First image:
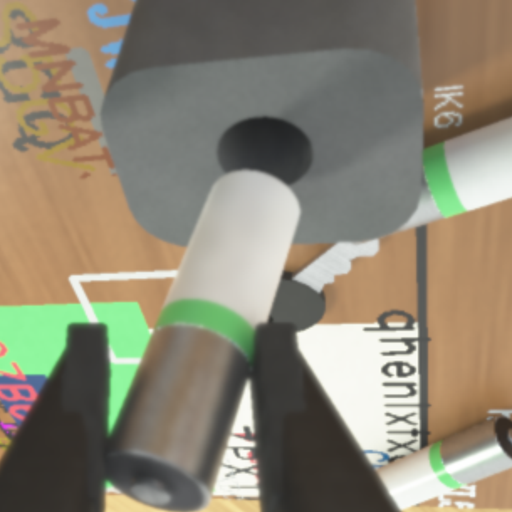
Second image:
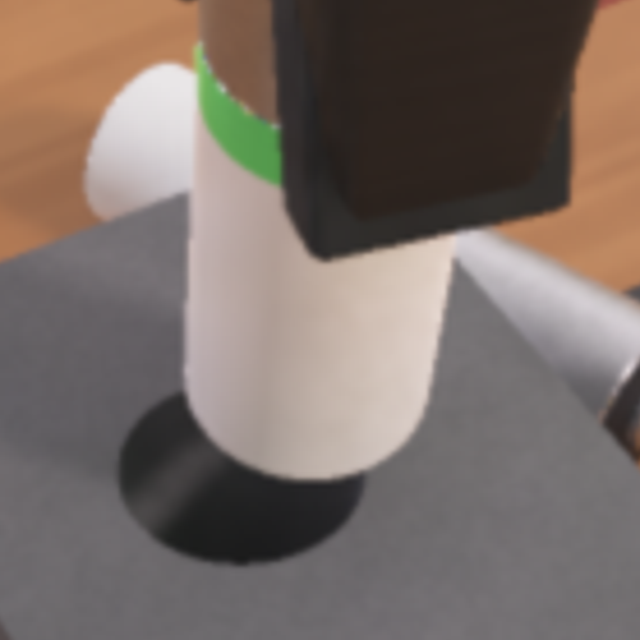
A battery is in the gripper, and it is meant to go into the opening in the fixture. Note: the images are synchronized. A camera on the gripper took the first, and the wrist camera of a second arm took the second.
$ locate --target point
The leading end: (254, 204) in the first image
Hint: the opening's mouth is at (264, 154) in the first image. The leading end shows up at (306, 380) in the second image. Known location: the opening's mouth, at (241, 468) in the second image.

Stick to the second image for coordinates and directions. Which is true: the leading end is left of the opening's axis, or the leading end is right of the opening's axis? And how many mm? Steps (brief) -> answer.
Leading end at (306, 380), opening at (241, 468)
Gap along the axis ≈ 7.4 mm
Pushed straight in, it lands at (305, 462)
Its miss has a component of 63.8 px right
Scale that way ≈ 16.38 px/mm
Offset = 63.8 / 16.38 = 3.9 mm
Answer: Right, 3.9 mm

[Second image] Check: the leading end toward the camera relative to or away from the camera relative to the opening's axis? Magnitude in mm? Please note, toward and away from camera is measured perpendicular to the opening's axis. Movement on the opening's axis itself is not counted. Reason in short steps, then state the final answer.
The second image: leading end at (306, 380), opening at (241, 468)
The first image: leading end at (254, 204), opening at (264, 154)
Let g be the gap along the axis, d the offset away from the second image's camera, and s the offset to the right in the second image
s ≈ 3.9 mm
In the second image it looks 5.2 mm out along the axis: 0.66 g + 0.75 d - 0.01 s = 5.2
In the first image it looks -0.6 mm across the axis (right is positive): 0.96 d - 0.29 s = -0.6
Solving: g = 7.3 mm, d = 0.6 mm
Answer: Away, 0.6 mm

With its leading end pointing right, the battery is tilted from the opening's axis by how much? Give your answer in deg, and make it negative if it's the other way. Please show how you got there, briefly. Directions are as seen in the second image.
Leading end at (306, 380)
10 mm back along its center line: (316, 279)
If it were straight, that would be at (307, 258)
The difference has a component of 9.3 px right
At about 17.97 px/mm, that's 9.3 / 17.97 = 0.5 mm
Its tail end leans asin(0.5 / 10) = 3° that way, so its leading end points left
Answer: -3

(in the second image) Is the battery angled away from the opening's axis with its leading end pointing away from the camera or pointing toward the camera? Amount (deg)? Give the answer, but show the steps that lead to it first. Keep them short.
Leading end at (306, 380)
10 mm back along its center line: (316, 279)
If it were straight, that would be at (307, 258)
The difference has a component of 19.7 px toward the camera
At about 12.52 px/mm, that's 19.7 / 12.52 = 1.6 mm
Its tail end leans asin(1.6 / 10) = 9° that way, so its leading end points away from the camera
Answer: Away, 9°
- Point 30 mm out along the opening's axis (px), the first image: (248, 300)
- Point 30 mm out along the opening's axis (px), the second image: (234, 91)
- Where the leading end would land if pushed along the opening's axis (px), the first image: (258, 172)
